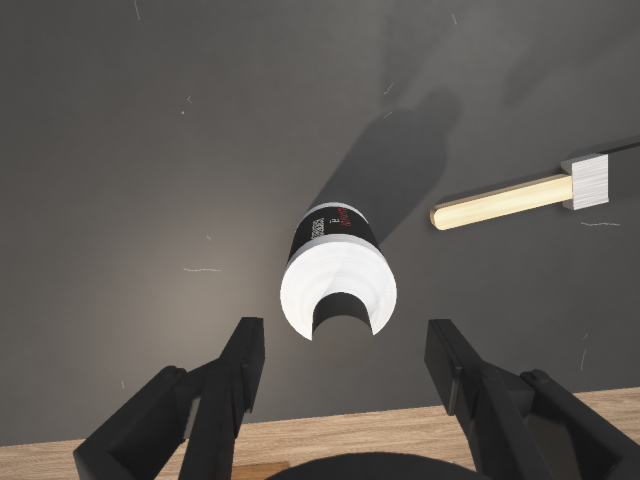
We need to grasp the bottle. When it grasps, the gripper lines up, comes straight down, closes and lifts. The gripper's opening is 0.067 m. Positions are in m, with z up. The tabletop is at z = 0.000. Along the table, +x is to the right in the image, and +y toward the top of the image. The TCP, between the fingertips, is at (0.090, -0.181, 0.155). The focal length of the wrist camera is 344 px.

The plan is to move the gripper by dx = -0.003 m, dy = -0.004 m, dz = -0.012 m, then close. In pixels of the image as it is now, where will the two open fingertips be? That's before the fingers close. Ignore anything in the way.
(262, 330) and (411, 331)

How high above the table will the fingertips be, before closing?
0.144 m

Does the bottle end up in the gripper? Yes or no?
Yes

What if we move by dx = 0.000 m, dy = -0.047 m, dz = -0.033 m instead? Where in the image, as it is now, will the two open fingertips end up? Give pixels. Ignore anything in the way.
(278, 376) and (400, 378)

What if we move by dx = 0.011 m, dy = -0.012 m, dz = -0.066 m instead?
(300, 292) and (410, 294)

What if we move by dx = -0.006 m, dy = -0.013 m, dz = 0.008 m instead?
(248, 378) and (413, 380)

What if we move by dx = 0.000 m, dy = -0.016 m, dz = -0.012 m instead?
(270, 352) and (415, 354)
